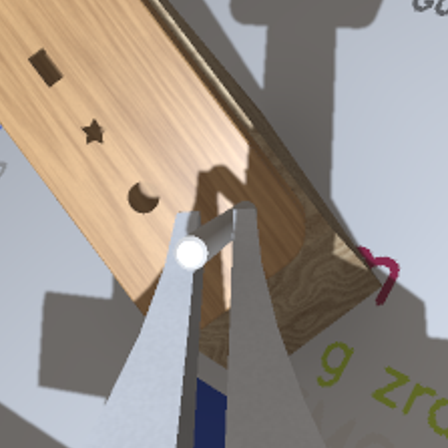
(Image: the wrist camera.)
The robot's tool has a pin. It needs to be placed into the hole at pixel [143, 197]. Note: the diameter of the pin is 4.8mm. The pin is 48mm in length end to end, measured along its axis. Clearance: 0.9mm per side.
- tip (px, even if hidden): [246, 212]
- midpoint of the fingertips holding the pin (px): [218, 228]
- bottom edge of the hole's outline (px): [143, 213]
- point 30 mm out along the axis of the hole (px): [108, 214]
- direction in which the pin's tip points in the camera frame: [0.13, 0.01, 0.99]
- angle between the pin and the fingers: 33°
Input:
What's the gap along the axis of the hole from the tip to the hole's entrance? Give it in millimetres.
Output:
Can't tell exactly from nearly end-on: roughly 5 to 23 mm. A look from the side would help.
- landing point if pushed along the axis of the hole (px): [249, 207]
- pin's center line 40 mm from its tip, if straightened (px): [225, 244]
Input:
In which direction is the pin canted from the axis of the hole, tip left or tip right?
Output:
right
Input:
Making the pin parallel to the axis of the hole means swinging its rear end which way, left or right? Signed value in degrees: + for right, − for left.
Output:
5
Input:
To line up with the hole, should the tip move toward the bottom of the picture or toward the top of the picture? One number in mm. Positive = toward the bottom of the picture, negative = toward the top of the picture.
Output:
-2.0
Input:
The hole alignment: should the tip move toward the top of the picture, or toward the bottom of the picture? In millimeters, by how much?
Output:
up, 2.0 mm
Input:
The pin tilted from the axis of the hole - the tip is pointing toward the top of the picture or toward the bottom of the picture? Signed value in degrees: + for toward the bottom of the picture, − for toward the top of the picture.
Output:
0
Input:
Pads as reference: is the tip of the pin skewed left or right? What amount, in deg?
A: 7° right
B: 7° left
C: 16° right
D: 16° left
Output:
A
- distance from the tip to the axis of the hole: 22.2 mm
